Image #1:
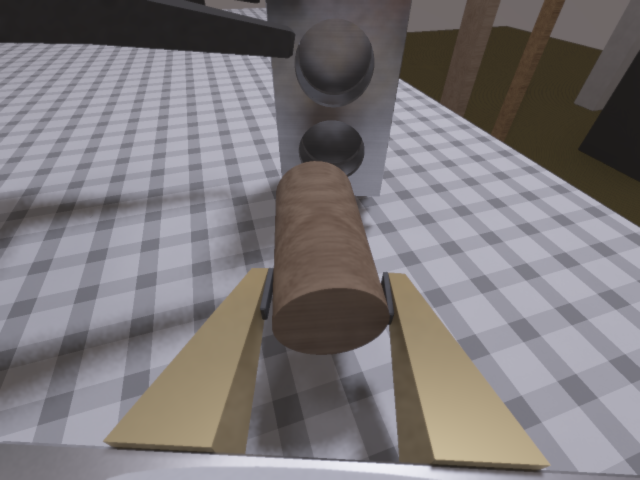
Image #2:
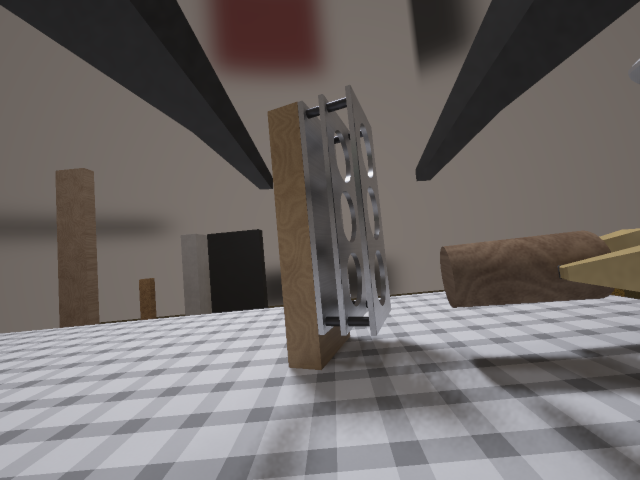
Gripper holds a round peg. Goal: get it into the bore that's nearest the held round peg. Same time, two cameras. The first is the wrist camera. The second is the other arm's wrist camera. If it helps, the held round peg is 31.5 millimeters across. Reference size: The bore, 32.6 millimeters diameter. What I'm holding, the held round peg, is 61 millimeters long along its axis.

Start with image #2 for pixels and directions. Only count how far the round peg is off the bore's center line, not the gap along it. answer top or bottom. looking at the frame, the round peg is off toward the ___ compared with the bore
bottom
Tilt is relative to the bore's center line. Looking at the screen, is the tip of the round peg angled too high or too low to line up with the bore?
Too low
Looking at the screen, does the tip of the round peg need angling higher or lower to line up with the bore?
Higher
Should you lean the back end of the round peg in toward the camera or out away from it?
toward
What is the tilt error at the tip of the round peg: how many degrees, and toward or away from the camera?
7° toward the camera
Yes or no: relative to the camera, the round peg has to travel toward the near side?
No
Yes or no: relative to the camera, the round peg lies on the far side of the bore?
No
